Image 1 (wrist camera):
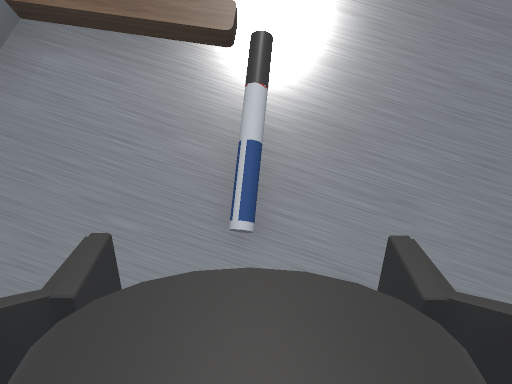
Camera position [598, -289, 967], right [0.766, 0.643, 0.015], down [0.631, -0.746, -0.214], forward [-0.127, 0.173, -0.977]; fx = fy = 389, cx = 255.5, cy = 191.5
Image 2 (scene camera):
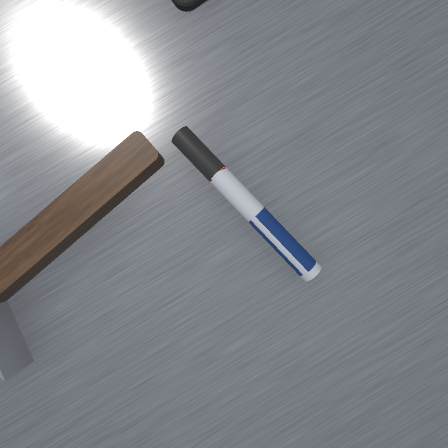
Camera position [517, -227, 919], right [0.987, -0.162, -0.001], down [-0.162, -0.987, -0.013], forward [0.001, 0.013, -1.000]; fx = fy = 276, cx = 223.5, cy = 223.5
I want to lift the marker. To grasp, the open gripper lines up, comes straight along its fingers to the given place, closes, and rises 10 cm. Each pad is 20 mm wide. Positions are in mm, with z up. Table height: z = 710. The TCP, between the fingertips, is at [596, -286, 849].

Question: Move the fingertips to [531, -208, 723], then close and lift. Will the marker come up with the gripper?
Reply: Yes.

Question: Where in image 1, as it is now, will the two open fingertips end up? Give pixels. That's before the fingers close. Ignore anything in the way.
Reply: [192, 115] and [310, 117]

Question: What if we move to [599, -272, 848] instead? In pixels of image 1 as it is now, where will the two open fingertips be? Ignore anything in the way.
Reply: [158, 236] and [417, 238]

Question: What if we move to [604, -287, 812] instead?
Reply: [163, 283] and [367, 284]
